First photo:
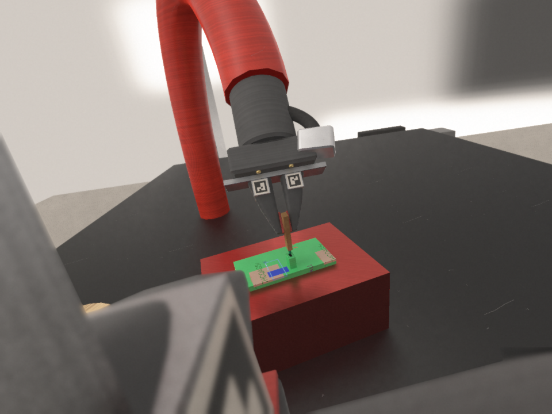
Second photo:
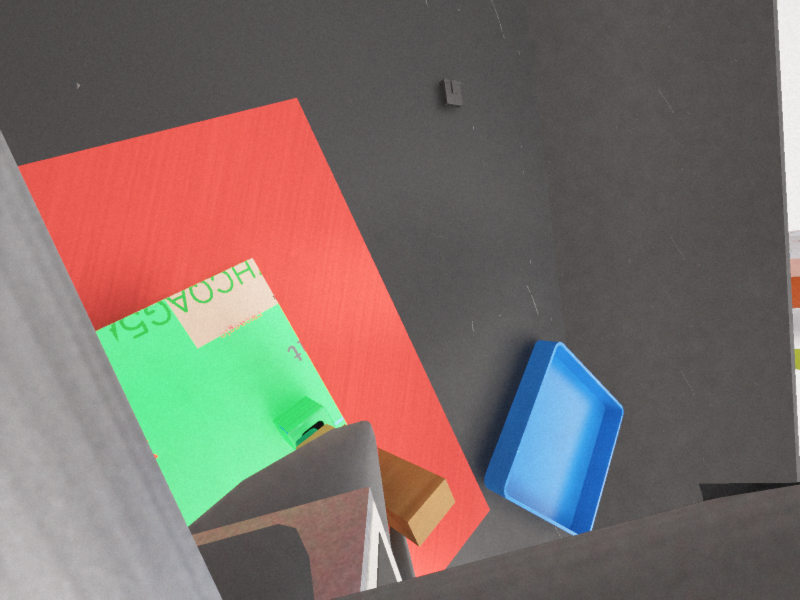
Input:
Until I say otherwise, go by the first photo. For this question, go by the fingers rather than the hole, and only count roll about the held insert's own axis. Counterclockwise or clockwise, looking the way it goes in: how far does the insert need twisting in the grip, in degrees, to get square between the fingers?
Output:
clockwise, 6 degrees

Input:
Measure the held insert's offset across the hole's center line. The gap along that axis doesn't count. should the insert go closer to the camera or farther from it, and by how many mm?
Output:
closer to the camera, 2.8 mm

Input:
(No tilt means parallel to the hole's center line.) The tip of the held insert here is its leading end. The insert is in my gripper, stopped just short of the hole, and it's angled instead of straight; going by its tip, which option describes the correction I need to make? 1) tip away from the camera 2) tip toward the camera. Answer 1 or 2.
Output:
2

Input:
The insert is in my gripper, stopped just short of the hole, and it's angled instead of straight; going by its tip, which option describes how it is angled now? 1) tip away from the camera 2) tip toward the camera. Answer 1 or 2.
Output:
1

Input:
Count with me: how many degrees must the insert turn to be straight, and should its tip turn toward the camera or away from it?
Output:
5 degrees, toward the camera.
